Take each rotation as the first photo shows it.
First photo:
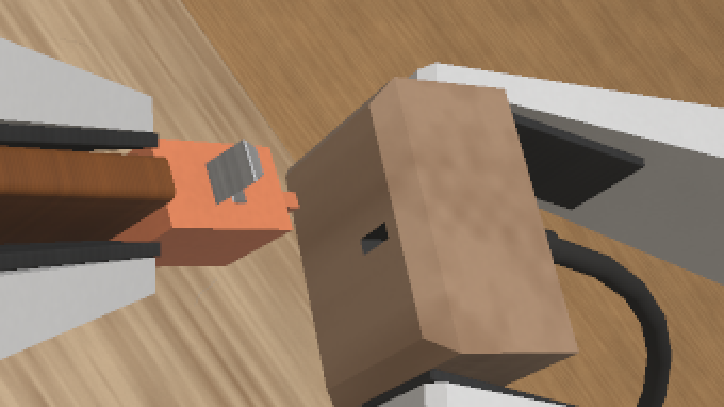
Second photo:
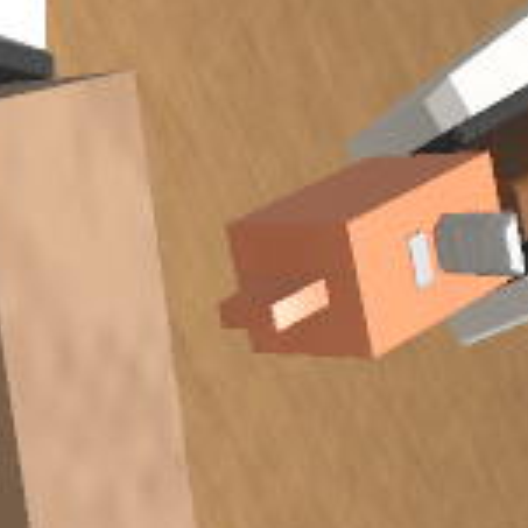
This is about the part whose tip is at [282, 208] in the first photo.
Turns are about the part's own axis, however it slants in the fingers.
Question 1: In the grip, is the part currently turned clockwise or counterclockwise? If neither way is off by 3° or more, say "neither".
counterclockwise
